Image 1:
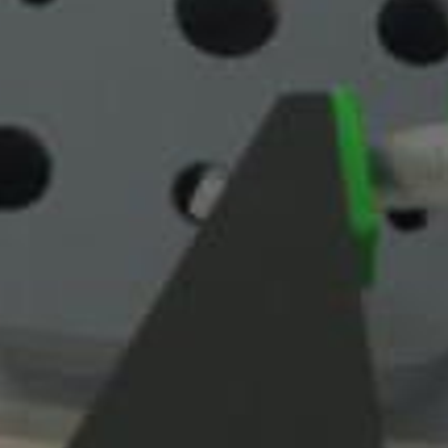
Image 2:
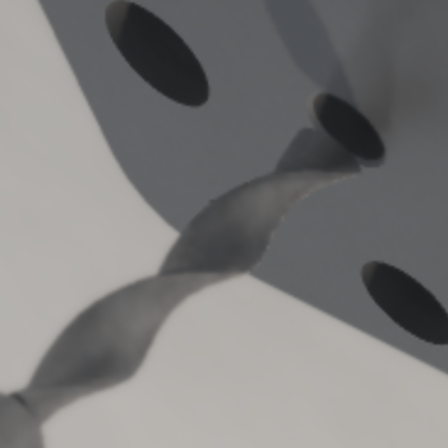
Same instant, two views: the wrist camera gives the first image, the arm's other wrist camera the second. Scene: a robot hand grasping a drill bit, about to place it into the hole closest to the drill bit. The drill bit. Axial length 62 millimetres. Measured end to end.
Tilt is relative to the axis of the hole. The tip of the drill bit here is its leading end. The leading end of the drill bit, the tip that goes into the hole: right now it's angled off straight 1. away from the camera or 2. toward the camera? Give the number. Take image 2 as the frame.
1

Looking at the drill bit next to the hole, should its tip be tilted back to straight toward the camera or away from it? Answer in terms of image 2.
Its tip should be tilted back toward the camera.

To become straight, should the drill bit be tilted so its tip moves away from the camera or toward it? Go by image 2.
It should be tilted so its tip moves toward the camera.
